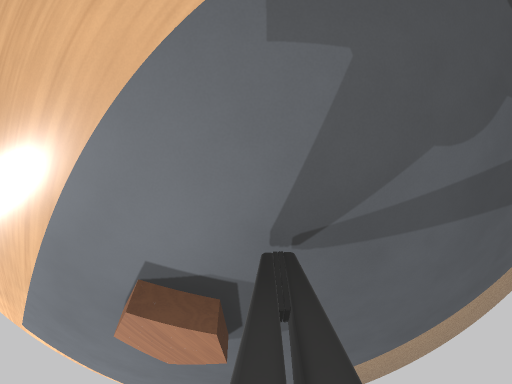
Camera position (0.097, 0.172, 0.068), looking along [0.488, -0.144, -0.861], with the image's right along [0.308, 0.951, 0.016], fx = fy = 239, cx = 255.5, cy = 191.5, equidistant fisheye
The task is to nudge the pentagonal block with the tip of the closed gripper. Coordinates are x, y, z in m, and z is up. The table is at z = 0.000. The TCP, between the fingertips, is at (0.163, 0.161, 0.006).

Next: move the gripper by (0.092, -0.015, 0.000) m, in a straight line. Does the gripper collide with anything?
No

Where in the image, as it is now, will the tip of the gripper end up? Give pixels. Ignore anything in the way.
(288, 348)

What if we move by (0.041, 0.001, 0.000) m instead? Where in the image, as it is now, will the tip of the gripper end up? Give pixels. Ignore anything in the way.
(298, 309)

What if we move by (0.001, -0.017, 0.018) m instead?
(235, 309)
